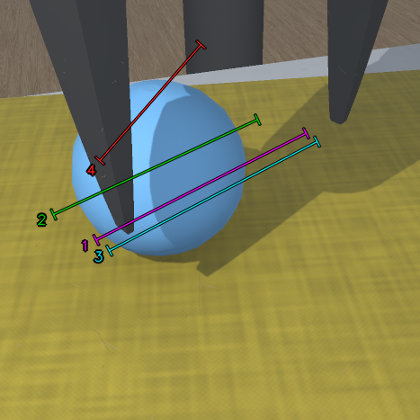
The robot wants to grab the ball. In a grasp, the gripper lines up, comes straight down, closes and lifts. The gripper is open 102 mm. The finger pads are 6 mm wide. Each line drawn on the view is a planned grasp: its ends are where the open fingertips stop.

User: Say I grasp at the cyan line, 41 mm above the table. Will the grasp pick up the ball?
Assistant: No.
